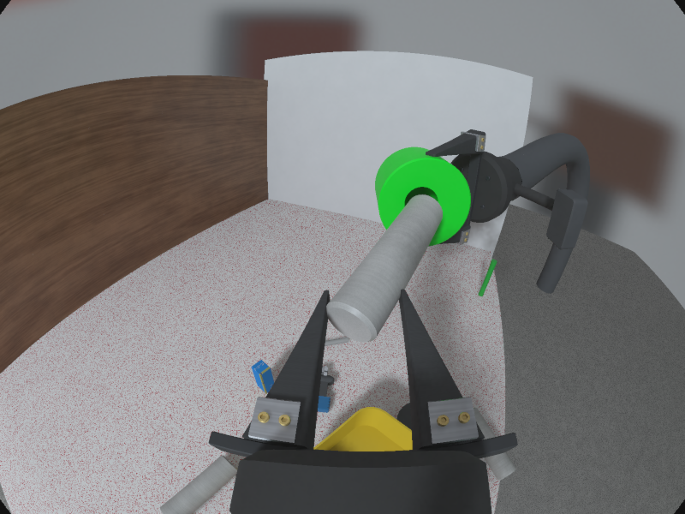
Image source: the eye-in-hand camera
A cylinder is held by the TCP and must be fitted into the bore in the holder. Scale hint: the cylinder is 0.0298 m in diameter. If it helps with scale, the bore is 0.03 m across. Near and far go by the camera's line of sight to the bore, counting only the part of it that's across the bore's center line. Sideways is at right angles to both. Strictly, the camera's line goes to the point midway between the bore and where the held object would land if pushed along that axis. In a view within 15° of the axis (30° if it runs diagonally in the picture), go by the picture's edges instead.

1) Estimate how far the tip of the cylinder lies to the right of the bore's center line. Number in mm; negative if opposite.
0.0
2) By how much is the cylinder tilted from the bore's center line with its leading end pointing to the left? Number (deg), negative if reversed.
-30
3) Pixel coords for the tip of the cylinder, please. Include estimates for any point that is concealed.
(425, 210)
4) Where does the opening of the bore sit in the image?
(421, 203)
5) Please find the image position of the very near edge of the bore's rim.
(413, 189)
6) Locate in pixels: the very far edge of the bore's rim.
(429, 216)
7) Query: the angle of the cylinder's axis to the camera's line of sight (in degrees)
34
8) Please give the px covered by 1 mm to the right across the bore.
1.1
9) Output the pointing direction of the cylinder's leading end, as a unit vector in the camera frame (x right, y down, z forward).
[0.53, -0.60, 0.60]
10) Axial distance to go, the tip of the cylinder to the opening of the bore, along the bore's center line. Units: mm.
17.2 mm
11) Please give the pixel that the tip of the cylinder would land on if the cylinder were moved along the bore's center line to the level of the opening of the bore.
(421, 202)
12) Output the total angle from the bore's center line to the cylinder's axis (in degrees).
31
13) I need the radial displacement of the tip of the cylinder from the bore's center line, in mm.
0.8
